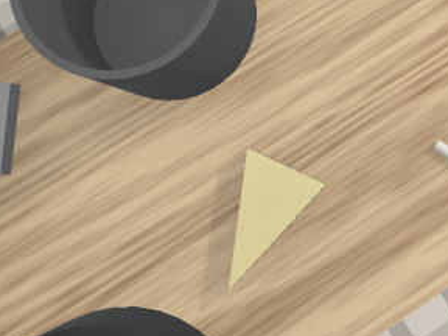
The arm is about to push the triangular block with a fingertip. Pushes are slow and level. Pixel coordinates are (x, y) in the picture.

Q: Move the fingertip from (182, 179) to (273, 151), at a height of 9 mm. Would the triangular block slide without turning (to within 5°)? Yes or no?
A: No
